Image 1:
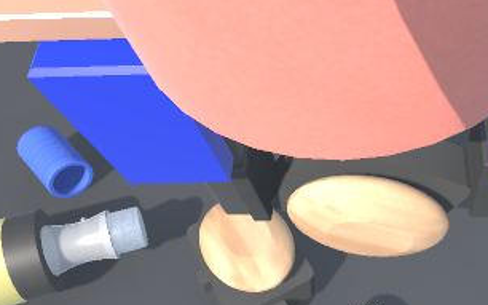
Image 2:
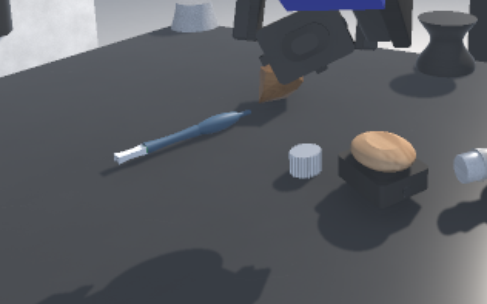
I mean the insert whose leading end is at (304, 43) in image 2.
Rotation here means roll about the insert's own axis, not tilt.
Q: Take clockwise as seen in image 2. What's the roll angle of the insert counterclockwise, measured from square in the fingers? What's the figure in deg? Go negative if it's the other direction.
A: 31
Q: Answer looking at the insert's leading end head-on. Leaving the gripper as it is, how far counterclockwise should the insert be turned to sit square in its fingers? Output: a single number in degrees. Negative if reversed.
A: -31
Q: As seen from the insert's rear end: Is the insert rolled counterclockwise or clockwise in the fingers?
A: Clockwise
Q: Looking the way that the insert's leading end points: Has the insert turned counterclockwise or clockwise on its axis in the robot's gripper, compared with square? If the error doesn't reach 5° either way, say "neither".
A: Clockwise
